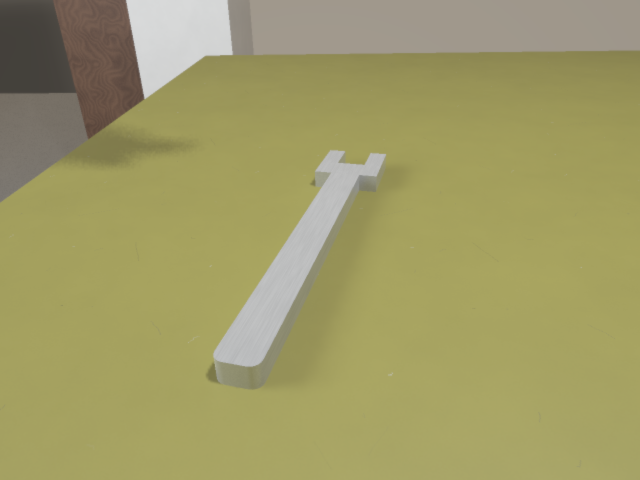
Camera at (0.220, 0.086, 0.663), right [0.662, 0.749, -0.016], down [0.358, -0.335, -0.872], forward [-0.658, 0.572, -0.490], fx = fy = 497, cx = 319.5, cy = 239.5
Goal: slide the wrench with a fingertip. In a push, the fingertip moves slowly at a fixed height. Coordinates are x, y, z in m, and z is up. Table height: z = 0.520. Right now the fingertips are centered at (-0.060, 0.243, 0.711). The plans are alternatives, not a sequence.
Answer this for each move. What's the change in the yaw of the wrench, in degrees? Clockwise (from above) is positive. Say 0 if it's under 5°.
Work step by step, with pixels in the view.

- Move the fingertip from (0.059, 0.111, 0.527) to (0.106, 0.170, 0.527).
Center of mass: (322, 221)
Path: (93, 378) to (292, 369)
Looking along the push, its line passes 0.126 m right of the center of mass.
Pushing on the right turns it counterclockwise.
Answer: -11

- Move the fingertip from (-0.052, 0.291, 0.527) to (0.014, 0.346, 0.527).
Center of mass: (322, 221)
Path: (287, 174) to (405, 180)
Looking along the push, its line passes 0.068 m left of the center of mass.
Pushing on the left turns it clockwise.
Answer: 28

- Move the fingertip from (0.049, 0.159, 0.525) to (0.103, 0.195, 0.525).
Center of mass: (322, 221)
Path: (195, 317) to (336, 340)
Looking along the push, its line passes 0.103 m right of the center of mass.
Pushing on the right turns it counterclockwise.
Answer: -17
